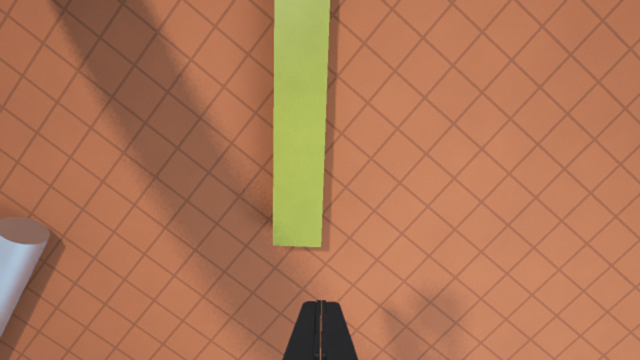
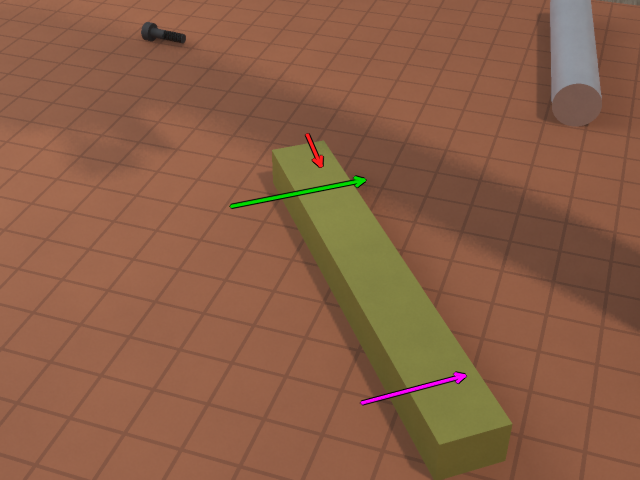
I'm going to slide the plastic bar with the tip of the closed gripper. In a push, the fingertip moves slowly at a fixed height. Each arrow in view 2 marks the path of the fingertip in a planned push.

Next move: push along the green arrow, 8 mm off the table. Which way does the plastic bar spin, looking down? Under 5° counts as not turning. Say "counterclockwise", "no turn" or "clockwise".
clockwise
